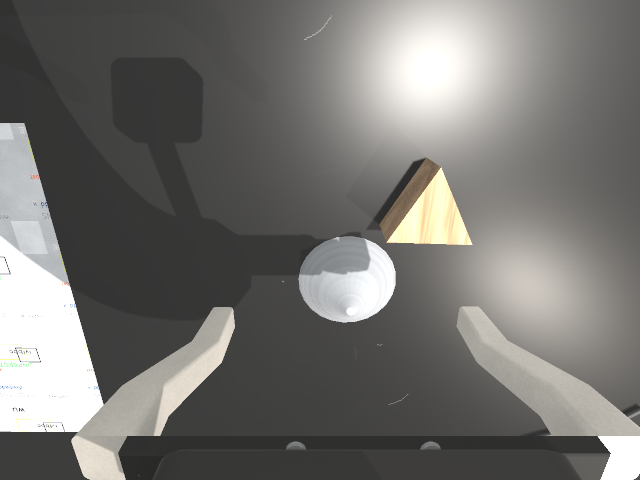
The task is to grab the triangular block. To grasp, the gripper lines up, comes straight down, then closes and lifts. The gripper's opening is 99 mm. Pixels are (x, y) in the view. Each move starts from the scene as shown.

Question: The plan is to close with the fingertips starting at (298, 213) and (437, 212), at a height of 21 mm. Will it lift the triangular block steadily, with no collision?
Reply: No

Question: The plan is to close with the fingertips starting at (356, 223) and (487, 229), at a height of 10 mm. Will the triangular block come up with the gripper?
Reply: Yes.
